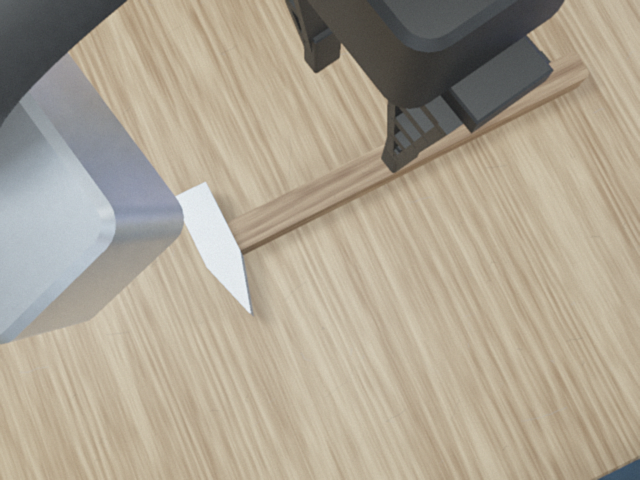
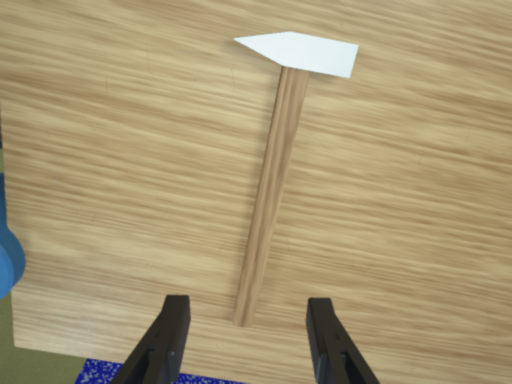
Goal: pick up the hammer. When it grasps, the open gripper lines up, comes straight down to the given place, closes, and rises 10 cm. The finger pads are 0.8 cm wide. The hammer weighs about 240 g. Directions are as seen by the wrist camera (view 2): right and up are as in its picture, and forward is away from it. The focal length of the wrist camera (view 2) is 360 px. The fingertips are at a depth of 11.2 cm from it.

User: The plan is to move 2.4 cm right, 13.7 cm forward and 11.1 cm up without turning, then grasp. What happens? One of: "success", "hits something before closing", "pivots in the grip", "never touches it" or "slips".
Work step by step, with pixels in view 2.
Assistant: Open fingertips: [261, 83] and [313, 84]
Their height above the table: 1.1 cm
Way in: clear.
The fingers overlap it by 0.5 cm from their tips.
Width at the pads: 1.9 cm
Once gripped, the pads press on it about 5° from head-on.
Weight: about 240 g
Center of mass: [296, 82], 0.2 cm horizontally from the middle of where it's gripped
The pads can hold that.
Answer: success
